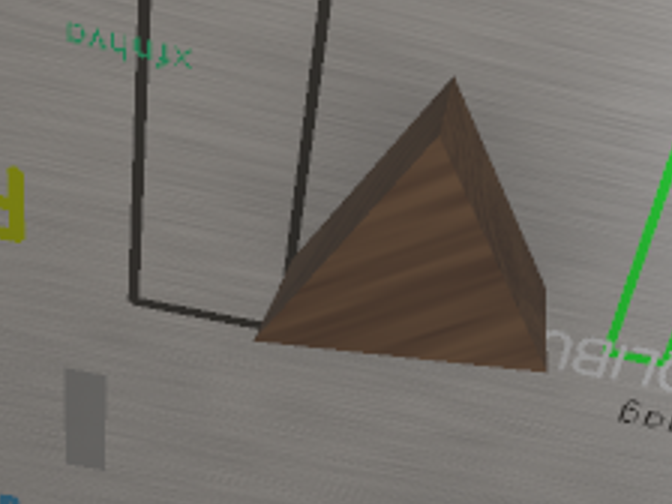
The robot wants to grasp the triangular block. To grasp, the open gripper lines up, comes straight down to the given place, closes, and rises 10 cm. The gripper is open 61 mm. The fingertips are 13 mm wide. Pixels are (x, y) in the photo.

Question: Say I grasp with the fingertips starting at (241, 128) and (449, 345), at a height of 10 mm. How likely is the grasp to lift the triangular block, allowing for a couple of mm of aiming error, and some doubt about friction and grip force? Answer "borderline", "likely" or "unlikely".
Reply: borderline
